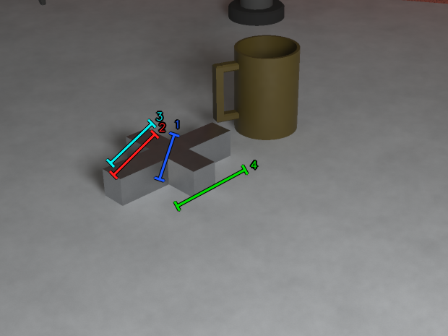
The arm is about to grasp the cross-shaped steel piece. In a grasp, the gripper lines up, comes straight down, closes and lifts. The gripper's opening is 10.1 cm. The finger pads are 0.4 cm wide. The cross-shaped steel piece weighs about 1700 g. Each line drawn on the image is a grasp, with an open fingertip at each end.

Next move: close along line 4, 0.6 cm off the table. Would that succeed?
No
